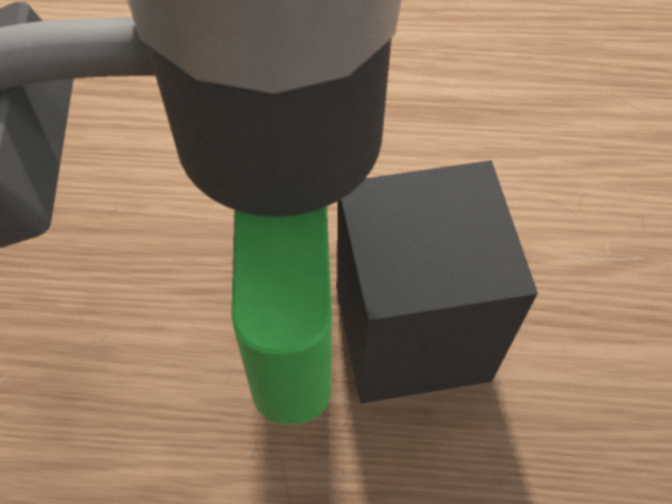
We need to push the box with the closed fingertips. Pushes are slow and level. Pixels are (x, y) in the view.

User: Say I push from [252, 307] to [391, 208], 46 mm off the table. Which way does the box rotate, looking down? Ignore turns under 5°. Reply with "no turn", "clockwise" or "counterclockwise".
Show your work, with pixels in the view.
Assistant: In the view, it goes mostly right.
The center of mass is at [421, 290]. Projected to the push's height, it's at [422, 283].
The push's line passes above the center of mass.
Pushing right, above the center of mass, turns it clockwise.
Answer: clockwise
